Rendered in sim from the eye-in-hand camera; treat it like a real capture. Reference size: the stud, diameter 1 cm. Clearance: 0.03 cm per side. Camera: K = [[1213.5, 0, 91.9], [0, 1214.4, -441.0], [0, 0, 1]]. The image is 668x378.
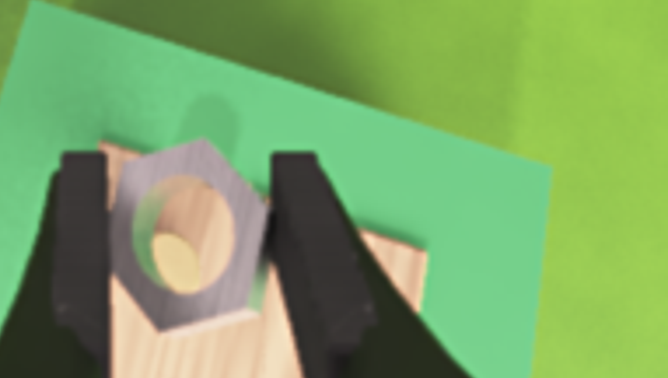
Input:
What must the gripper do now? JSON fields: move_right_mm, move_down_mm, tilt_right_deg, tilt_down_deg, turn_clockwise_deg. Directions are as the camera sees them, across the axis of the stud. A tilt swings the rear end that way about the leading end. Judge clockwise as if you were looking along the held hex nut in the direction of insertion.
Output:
{"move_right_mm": -0.6, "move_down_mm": 2.4, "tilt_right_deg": 17, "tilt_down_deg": 5, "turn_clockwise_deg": 0}

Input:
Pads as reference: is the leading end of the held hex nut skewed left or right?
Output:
right

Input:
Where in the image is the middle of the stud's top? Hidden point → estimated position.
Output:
[167, 269]

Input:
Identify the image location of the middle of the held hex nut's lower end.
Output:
[200, 242]

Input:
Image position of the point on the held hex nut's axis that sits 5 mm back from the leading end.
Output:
[190, 236]

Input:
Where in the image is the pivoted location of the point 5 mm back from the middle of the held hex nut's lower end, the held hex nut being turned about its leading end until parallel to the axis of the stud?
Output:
[204, 240]

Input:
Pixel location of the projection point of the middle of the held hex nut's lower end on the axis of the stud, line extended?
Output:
[196, 267]
